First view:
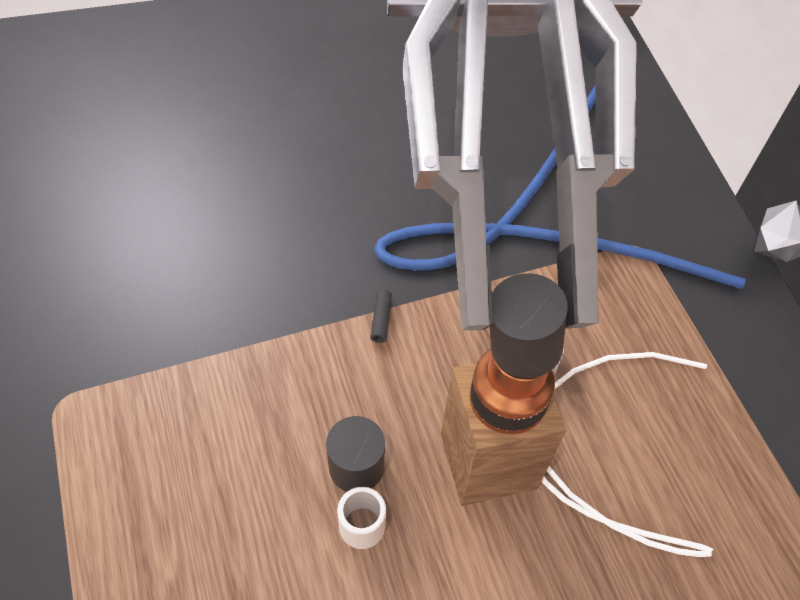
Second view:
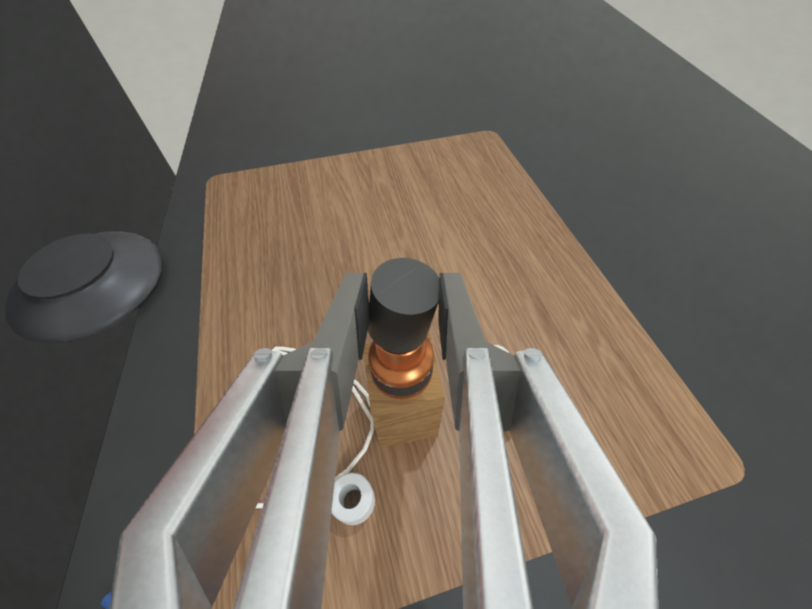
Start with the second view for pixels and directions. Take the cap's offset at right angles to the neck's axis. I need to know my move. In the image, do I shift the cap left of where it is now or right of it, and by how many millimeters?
Right of it, 0.6 mm
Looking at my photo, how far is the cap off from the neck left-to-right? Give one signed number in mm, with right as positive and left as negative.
-0.6 mm
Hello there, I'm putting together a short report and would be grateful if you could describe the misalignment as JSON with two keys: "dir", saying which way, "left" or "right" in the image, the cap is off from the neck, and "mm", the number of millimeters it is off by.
{"dir": "left", "mm": 0.6}
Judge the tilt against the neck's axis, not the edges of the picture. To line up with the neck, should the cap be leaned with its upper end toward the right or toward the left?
Its upper end should be leaned toward the left.
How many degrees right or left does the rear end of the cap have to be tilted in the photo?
9° left.
